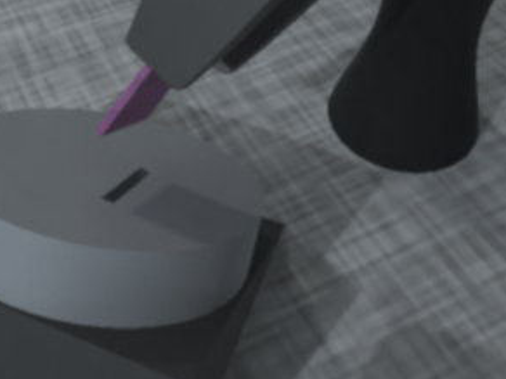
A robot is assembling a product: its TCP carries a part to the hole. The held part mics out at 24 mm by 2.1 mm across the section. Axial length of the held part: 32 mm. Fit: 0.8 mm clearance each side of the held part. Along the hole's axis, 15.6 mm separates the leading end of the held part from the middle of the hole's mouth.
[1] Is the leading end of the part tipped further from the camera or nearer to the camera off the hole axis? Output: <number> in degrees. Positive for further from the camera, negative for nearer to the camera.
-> +10

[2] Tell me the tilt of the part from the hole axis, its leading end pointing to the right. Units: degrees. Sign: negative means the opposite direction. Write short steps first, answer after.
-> Leading end at [122, 125]
10 mm back along its center line: [143, 97]
If it were straight, that would be at [128, 89]
The difference has a component of 15.7 px to the right
At about 3.9 px/mm, that's 15.7 / 3.9 = 4.0 mm
Its rear end leans asin(4.0 / 10) = 24° that way, so its leading end points to the left
Answer: -24

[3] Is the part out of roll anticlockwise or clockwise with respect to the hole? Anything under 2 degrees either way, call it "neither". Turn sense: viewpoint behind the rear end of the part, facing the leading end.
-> clockwise

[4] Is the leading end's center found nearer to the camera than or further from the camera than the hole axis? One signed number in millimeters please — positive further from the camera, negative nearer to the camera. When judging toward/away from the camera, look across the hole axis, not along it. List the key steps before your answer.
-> Leading end at [122, 125], hole at [128, 184]
Gap along the axis ≈ 15.6 mm
Pushed straight in, it lands at [112, 179]
Its miss has a component of 2.1 px further from the camera
Scale that way ≈ 1.57 px/mm
Offset = 2.1 / 1.57 = 1.3 mm
Answer: +1.3

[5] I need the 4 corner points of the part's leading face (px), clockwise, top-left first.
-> [95, 131], [141, 114], [146, 119], [100, 137]

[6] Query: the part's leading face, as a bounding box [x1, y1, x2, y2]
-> [95, 114, 146, 137]

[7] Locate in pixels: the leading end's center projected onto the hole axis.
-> [138, 129]

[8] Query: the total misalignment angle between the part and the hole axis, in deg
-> 26 degrees
